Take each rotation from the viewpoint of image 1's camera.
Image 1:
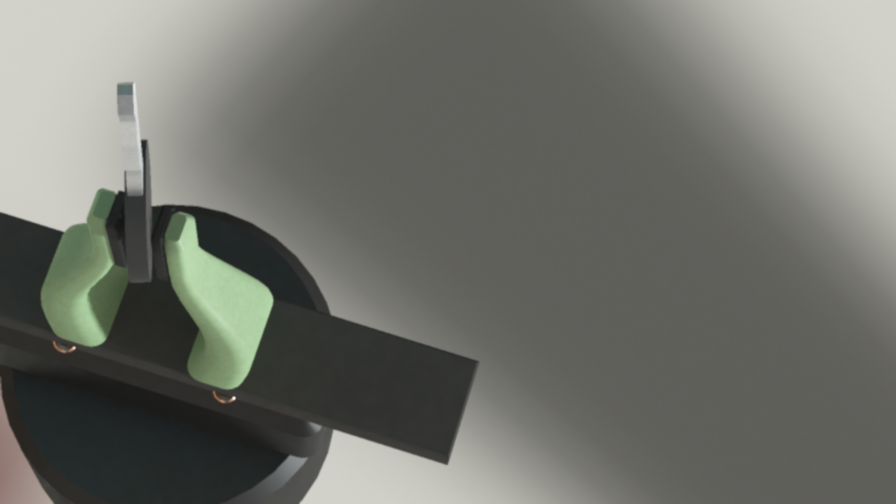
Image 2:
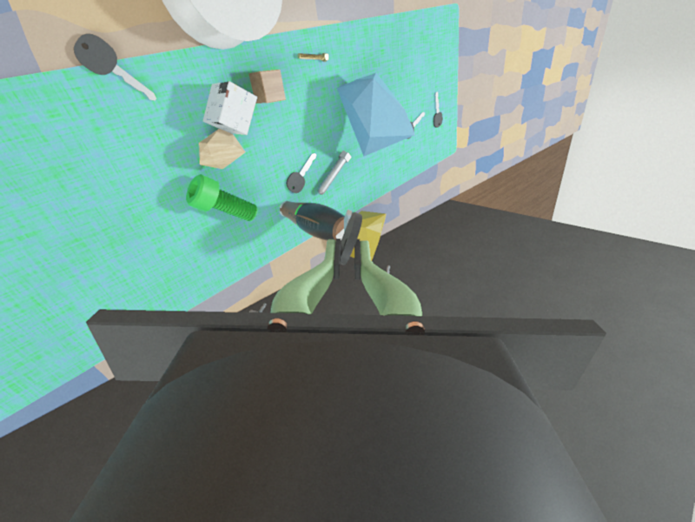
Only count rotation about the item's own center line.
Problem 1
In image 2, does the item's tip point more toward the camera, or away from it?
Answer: away

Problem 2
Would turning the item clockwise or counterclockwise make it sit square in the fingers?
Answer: clockwise

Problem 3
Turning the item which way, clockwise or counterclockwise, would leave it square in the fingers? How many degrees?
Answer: 20 degrees clockwise
